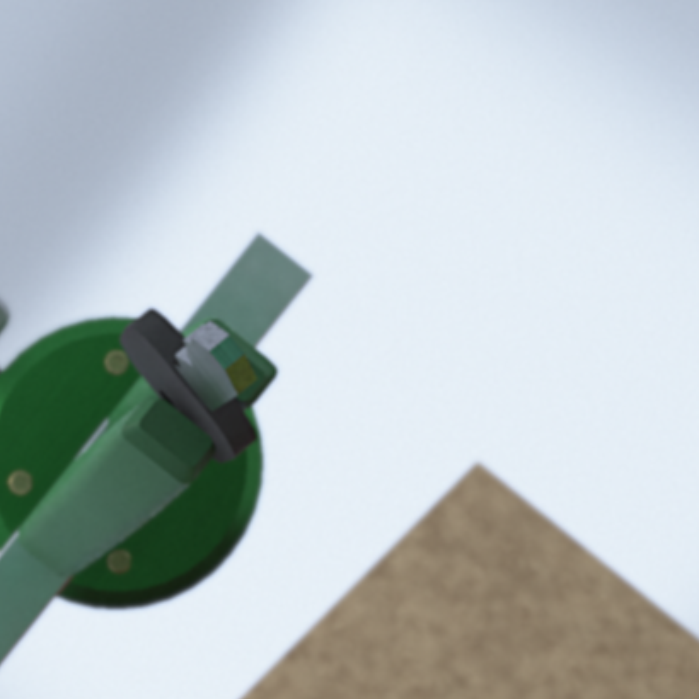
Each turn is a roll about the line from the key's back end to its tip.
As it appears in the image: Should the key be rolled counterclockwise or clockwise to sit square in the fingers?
counterclockwise
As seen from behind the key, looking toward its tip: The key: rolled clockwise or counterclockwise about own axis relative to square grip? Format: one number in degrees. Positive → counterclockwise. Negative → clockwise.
12
